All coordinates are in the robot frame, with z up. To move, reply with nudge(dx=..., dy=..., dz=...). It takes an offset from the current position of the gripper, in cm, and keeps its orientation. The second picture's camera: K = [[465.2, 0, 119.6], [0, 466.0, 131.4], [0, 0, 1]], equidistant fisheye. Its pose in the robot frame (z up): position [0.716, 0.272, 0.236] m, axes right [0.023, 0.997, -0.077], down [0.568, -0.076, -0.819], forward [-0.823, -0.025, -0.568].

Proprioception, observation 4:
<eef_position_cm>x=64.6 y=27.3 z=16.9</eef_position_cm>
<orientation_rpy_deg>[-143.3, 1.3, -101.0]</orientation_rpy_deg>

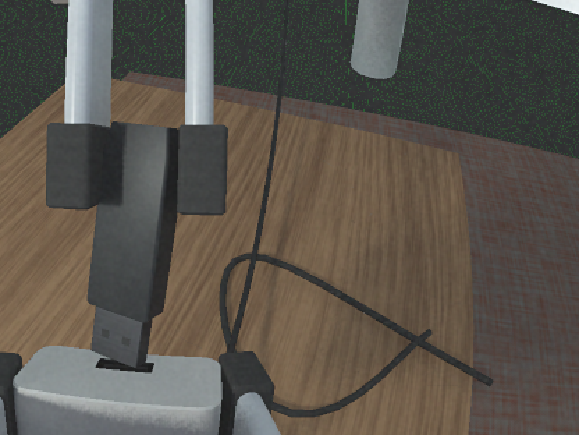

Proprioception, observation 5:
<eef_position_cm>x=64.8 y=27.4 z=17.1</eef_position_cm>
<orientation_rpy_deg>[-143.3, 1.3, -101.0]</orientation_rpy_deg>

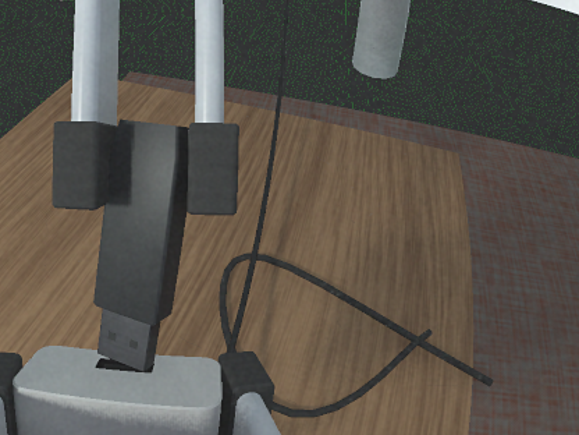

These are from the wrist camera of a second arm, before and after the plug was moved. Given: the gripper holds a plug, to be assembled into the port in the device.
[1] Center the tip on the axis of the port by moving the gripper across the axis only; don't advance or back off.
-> nudge(dx=0.0, dy=0.0, dz=0.0)

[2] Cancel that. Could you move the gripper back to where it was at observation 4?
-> nudge(dx=-0.2, dy=-0.1, dz=-0.2)
